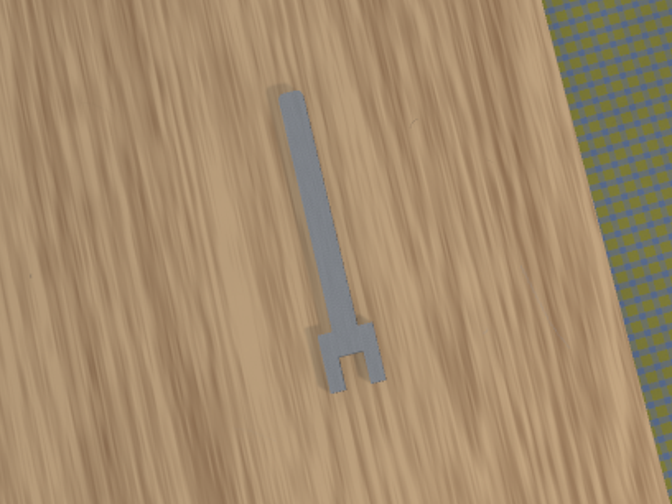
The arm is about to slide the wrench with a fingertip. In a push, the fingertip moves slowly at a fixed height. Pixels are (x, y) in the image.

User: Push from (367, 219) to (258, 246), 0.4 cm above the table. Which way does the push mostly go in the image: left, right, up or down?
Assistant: left

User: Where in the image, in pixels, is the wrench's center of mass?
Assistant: (327, 251)

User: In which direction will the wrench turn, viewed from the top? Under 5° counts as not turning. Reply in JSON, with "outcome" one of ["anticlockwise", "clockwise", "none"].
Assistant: {"outcome": "anticlockwise"}
